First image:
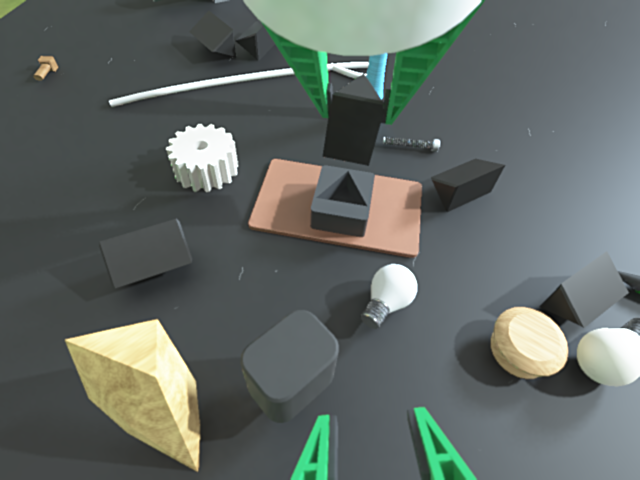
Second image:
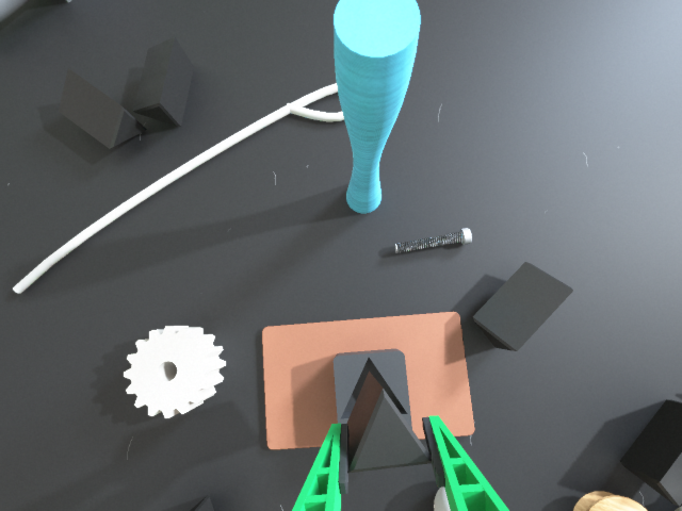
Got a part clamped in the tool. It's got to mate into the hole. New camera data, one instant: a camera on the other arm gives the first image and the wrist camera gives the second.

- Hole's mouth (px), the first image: x=344, y=191
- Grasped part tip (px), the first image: x=347, y=153
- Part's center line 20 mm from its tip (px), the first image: x=352, y=126
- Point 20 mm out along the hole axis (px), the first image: x=346, y=168
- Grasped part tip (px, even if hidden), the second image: x=372, y=409
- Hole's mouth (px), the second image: x=372, y=396
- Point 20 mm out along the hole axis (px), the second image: x=374, y=404
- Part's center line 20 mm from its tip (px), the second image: x=378, y=421
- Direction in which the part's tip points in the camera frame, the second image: [-0.03, 0.17, 0.99]
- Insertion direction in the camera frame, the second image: [0.03, 0.17, 0.99]
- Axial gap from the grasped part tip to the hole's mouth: 0.032 m
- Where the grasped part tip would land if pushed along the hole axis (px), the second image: x=369, y=395
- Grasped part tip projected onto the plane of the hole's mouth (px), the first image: x=342, y=190

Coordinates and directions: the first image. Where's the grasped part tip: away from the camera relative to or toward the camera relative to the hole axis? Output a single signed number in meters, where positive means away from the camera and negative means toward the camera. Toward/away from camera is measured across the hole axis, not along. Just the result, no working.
0.001

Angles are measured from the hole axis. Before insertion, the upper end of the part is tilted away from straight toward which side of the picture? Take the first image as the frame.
Right

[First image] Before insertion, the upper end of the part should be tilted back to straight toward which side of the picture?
Left

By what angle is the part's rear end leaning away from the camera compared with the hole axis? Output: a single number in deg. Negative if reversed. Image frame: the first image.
-1

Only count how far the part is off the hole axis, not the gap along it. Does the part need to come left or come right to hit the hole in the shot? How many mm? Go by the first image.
Right, 1 mm
